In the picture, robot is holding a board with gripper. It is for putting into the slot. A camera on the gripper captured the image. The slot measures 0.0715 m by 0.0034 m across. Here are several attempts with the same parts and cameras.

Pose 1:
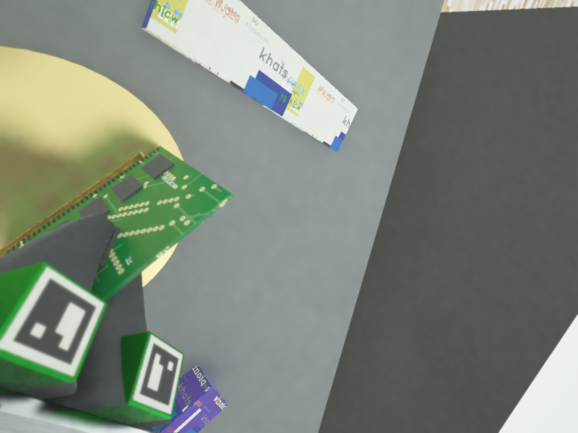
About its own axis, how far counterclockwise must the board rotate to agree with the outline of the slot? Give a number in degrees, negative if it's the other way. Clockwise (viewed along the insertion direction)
0.6

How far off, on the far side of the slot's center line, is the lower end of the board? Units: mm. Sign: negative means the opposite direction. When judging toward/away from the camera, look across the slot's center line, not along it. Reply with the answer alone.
-3

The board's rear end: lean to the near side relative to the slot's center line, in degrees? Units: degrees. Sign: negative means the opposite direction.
0.0

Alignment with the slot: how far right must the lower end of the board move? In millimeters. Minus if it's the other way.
-9

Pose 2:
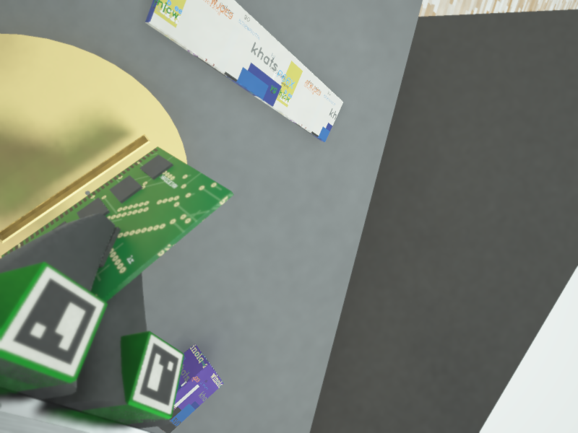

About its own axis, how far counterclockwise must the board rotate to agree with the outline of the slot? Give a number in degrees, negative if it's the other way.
0.0

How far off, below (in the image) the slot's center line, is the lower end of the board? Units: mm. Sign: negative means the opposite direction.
0

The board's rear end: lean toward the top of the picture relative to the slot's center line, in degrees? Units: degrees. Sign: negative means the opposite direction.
0.0

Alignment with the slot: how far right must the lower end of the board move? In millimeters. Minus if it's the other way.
0

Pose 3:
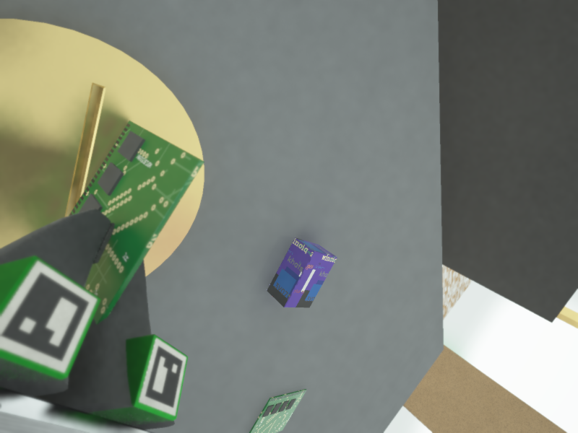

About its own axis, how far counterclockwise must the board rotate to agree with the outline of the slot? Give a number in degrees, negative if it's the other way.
18.0

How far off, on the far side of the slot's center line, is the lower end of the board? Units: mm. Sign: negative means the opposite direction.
7

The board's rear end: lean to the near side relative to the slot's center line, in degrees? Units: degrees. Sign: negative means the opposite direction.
1.4

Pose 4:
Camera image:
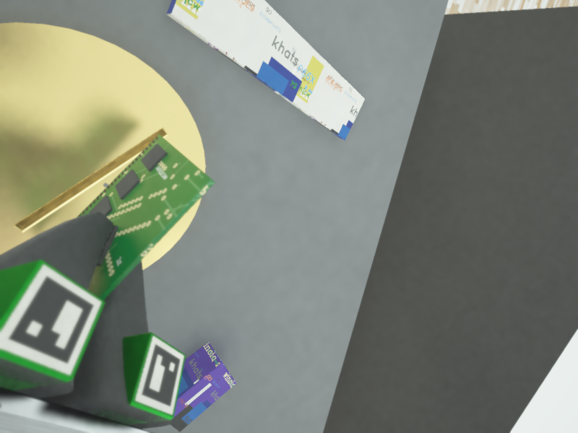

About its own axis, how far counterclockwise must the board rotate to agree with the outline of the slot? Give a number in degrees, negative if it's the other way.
-12.4

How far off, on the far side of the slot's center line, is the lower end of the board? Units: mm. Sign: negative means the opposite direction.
3

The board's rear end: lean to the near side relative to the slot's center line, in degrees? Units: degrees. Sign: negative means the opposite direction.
1.5

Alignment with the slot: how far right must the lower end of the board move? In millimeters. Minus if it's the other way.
3

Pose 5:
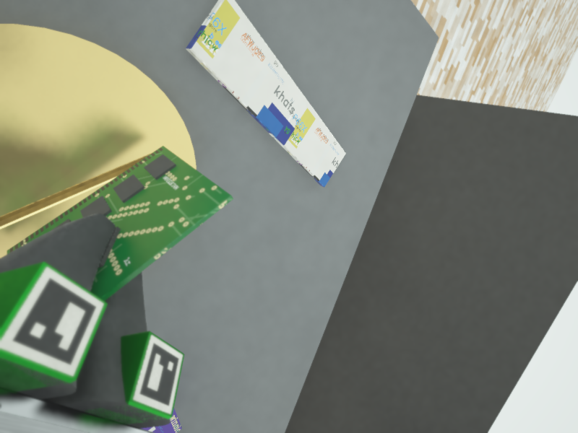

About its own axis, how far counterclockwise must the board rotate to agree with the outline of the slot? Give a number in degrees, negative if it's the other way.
-12.6

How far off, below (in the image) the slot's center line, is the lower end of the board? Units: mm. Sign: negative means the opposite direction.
1

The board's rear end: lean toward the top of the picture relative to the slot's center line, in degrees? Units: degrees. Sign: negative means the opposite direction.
-0.7

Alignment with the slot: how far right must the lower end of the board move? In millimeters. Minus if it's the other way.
0

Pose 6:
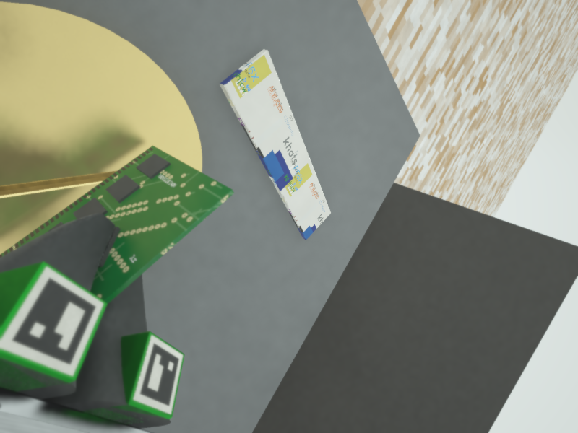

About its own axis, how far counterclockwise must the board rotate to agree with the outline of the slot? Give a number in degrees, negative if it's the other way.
-30.1

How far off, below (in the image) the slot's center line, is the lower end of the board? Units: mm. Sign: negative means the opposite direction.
4

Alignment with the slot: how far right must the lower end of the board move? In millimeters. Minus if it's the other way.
5

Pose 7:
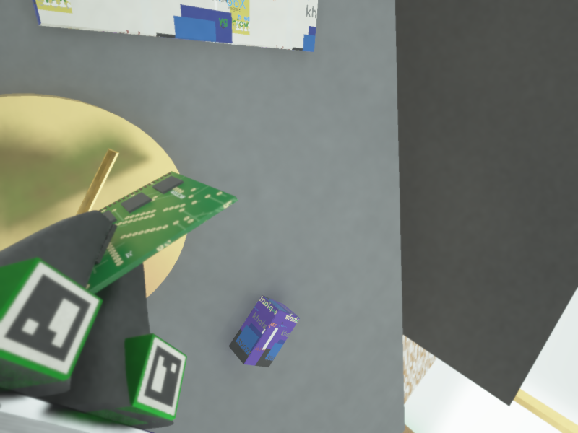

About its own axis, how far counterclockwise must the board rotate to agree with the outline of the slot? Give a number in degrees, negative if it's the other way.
37.0

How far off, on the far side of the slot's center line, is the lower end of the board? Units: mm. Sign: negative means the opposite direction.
-7

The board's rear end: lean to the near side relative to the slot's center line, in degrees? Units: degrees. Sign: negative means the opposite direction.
7.8

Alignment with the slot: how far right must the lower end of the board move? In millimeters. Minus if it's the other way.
-9

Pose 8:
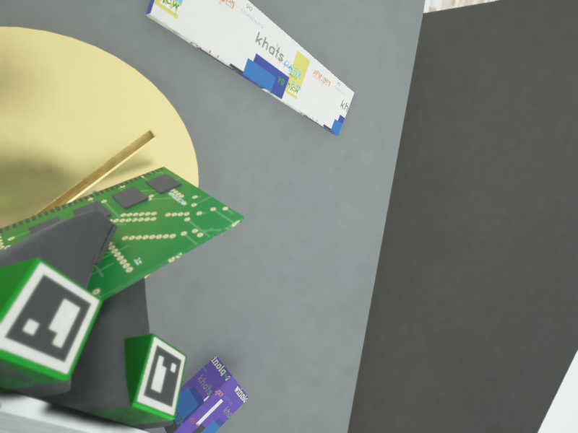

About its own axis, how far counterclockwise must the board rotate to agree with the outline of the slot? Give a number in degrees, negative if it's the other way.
19.0

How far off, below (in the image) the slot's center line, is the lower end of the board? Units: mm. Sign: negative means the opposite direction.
4

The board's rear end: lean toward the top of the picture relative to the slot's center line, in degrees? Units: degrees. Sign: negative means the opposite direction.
-6.5

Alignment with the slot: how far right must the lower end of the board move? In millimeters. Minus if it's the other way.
3
